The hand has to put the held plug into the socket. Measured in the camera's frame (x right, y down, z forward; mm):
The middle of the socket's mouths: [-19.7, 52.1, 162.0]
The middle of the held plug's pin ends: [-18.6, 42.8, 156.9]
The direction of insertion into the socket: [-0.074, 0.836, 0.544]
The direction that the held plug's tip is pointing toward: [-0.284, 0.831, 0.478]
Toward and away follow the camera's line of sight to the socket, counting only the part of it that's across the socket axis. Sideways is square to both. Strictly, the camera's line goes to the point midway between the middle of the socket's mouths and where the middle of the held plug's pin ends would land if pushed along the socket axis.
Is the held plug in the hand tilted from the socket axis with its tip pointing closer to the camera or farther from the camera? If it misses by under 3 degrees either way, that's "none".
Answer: none

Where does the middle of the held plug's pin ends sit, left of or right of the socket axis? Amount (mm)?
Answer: 0.4 mm right

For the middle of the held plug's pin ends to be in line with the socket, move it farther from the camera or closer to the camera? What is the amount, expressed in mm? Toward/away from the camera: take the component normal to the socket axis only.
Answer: 0.8 mm closer

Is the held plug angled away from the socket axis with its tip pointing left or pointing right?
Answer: Left
